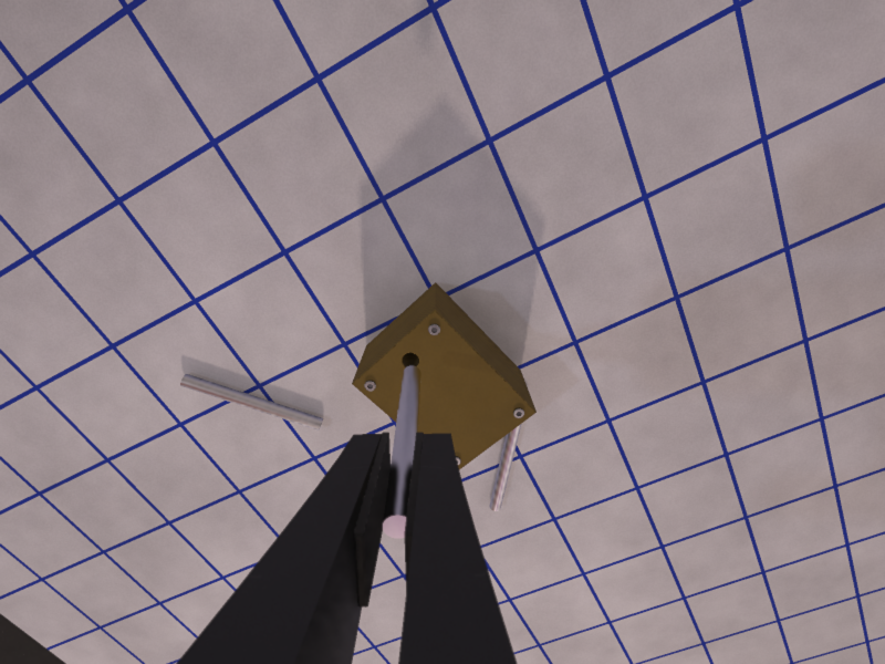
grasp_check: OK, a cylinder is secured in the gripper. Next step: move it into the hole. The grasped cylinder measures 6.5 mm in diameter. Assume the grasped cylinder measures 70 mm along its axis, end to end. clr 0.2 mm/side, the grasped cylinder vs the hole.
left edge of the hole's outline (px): (402, 359)
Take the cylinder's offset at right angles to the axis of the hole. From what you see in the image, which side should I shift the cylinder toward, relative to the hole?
The left
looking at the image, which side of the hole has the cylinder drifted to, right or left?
right
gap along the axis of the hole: 18.1 mm
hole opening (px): (410, 360)
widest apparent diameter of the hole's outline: 17 px
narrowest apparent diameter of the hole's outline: 16 px
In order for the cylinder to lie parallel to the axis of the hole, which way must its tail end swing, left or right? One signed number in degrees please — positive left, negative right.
+1
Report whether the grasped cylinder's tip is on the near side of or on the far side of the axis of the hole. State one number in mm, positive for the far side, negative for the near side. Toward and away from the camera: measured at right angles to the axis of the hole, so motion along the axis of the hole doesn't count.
-3.7
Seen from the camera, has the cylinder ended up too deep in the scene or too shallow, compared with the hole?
Too shallow
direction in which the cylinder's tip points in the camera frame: [-0.02, -0.39, 0.92]
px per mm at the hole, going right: 2.5
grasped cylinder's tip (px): (412, 373)
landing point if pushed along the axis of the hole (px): (414, 352)
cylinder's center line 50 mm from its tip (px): (403, 464)
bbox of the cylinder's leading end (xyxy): [403, 365, 421, 381]
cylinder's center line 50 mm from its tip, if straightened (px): (400, 464)
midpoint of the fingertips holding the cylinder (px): (403, 458)
